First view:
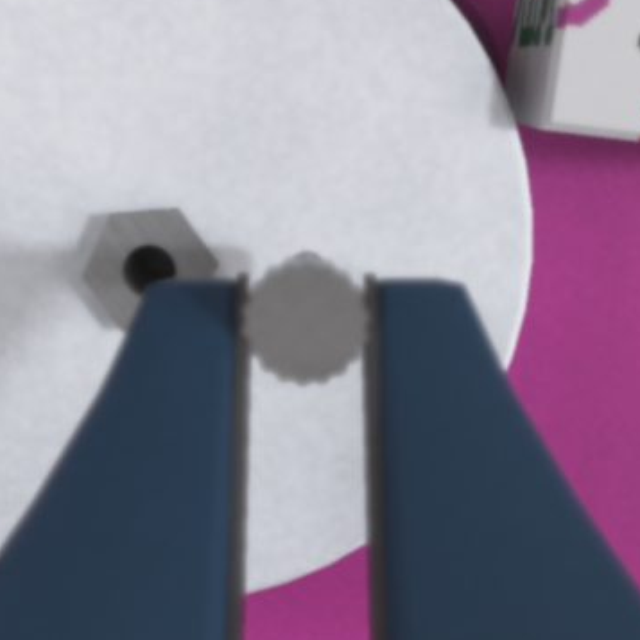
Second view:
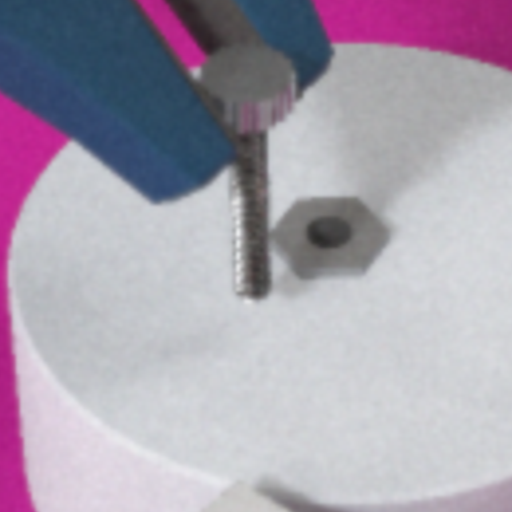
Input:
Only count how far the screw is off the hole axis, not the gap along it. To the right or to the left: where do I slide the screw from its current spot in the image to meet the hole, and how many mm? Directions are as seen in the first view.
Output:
To the left, 11.3 mm

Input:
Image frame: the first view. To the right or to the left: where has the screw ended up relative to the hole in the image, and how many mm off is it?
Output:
To the right, 11.3 mm
